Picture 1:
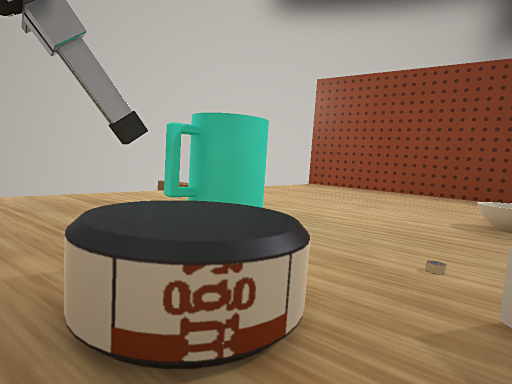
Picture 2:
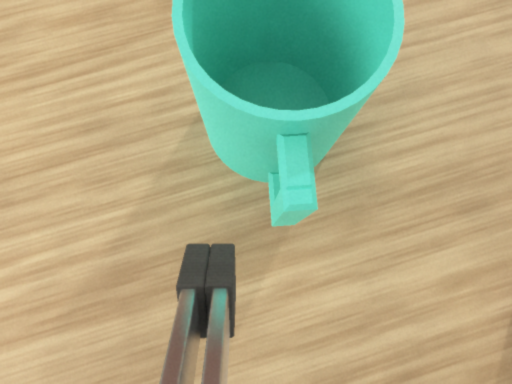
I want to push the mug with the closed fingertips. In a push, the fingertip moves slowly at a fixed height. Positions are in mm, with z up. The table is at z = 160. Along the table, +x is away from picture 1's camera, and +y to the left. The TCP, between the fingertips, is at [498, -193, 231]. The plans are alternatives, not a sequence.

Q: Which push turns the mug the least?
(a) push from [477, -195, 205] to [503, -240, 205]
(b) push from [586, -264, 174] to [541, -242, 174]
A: (a)
